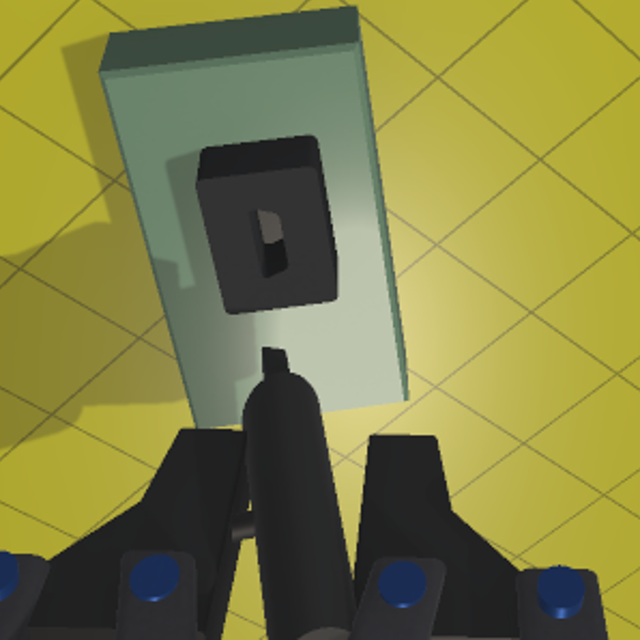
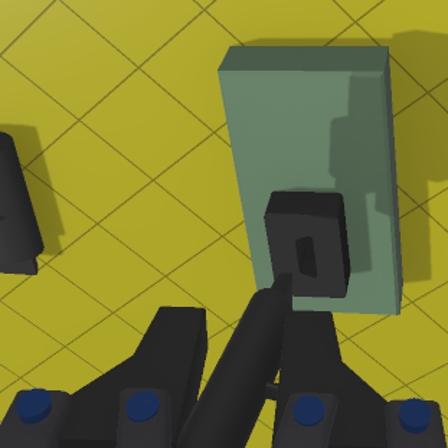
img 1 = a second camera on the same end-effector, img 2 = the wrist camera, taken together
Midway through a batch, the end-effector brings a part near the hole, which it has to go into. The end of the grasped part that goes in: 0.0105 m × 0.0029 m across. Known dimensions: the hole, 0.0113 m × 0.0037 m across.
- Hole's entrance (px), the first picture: (269, 243)
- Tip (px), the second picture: (285, 291)

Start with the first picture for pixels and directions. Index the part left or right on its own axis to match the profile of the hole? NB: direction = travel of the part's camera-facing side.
Left

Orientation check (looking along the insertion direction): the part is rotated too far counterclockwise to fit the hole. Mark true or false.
False
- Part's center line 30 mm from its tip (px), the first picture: (310, 607)

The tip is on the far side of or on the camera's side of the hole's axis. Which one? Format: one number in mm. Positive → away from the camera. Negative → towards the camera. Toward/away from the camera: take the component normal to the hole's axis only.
+7
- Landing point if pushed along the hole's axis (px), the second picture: (301, 230)
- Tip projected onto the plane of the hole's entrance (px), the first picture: (279, 284)

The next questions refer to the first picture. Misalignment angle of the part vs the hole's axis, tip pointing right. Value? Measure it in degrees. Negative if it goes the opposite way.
-9.0
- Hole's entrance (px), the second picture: (306, 257)
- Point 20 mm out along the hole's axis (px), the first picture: (261, 363)

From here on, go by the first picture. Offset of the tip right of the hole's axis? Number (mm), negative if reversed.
+2

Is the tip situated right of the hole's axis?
Yes
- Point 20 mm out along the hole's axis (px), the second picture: (285, 339)
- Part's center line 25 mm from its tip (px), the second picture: (227, 412)
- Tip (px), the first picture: (274, 375)
